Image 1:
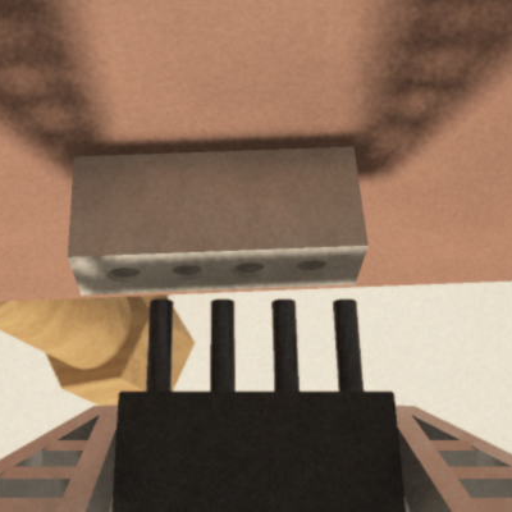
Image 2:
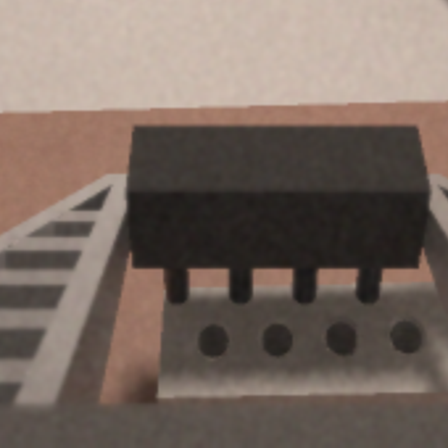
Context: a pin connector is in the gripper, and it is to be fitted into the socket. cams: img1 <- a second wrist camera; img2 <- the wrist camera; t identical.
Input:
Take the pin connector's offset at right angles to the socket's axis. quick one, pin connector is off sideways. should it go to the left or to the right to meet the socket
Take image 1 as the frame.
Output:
to the left
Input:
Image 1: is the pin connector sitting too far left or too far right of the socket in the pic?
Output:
too far right
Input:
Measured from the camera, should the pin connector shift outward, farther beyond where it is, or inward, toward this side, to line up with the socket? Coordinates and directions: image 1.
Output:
Inward
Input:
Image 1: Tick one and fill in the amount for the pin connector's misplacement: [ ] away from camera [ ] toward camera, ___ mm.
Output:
Away from camera, 4.4 mm
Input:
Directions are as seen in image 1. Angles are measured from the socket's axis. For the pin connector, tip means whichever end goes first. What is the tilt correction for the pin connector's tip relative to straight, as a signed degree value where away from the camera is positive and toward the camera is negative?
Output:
+4°
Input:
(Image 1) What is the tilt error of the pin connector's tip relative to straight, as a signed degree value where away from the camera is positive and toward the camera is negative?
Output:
-4°
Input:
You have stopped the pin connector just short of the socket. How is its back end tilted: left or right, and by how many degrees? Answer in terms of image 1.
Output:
Left, 2°
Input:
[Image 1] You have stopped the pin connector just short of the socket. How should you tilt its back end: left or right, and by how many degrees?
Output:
Right, 2°
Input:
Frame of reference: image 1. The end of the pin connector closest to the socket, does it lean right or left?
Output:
It leans right.
